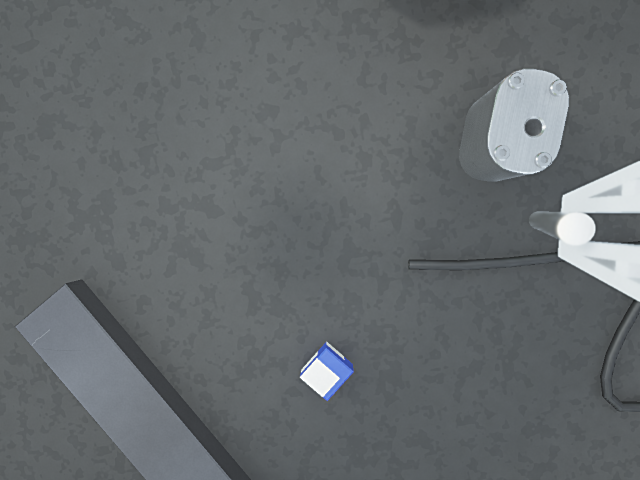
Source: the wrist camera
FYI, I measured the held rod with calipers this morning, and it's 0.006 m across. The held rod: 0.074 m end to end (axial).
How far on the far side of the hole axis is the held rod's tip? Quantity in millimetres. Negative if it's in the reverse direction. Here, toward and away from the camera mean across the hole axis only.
-7.1
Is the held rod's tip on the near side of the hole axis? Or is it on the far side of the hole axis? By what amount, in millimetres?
7.1 mm to the near side
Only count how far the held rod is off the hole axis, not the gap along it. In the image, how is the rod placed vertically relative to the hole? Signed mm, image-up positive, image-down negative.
-31.8 mm
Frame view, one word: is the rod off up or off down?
down
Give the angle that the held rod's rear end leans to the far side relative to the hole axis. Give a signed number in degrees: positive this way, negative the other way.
-20
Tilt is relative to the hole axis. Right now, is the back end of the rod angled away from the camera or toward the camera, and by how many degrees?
Toward the camera, 20 degrees
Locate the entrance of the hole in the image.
(534, 126)
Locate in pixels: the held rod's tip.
(538, 220)
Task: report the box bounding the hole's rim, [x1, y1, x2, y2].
[525, 117, 543, 135]
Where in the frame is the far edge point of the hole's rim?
(543, 124)
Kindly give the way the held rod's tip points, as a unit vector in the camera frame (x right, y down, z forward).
[0.37, -0.08, 0.93]
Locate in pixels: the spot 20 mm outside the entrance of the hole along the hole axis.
(564, 113)
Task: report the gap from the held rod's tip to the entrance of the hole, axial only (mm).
5.5
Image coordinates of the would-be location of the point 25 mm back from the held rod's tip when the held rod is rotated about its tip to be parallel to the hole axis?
(579, 220)
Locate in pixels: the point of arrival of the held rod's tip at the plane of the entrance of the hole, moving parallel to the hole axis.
(531, 220)
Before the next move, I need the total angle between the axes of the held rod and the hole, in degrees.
20
